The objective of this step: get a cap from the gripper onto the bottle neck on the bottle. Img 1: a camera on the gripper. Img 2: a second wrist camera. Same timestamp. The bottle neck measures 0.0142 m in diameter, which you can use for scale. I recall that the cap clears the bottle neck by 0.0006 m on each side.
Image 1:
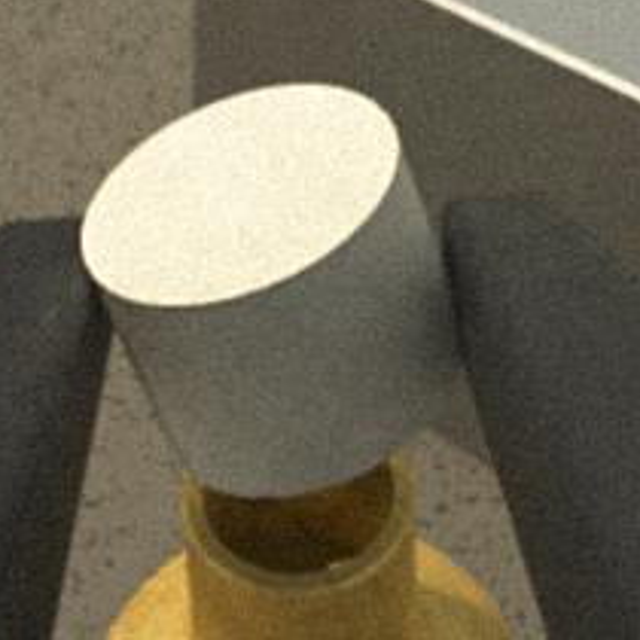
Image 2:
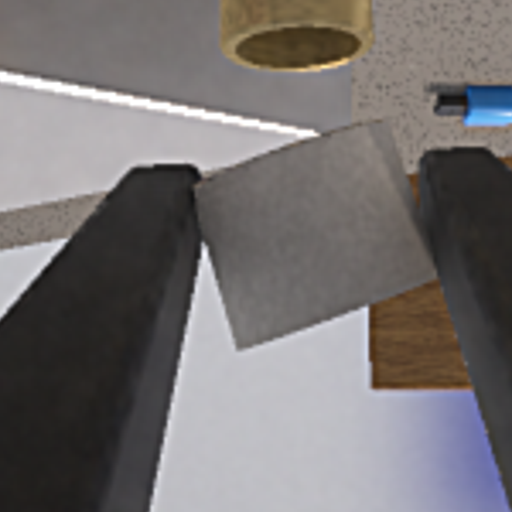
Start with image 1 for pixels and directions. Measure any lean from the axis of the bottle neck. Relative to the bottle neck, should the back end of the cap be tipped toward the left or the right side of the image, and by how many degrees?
Toward the right side, 16 degrees

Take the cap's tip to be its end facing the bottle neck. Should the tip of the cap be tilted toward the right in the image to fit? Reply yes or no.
no

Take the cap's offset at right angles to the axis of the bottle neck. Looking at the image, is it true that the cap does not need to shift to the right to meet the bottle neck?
Yes

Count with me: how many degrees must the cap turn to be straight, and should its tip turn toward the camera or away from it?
8 degrees, away from the camera.

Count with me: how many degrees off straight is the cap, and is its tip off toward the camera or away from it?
8 degrees, toward the camera.
